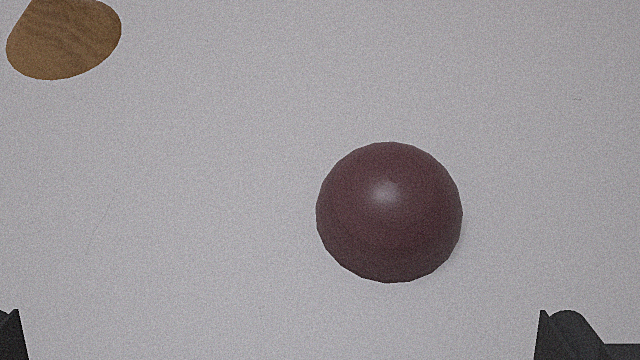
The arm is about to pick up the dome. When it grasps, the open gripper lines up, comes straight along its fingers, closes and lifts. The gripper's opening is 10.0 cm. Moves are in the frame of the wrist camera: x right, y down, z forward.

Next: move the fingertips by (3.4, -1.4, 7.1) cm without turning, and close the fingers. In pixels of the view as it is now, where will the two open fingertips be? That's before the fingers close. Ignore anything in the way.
(247, 230) and (556, 230)

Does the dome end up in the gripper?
No.

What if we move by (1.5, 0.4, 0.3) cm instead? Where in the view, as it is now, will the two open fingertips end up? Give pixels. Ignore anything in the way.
(105, 352) and (604, 354)

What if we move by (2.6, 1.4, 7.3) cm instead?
(221, 318) and (528, 318)

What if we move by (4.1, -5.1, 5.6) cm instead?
(263, 111) and (602, 110)

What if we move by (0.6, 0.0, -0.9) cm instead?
(31, 350) and (588, 351)

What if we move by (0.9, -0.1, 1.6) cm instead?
(99, 313) and (546, 314)
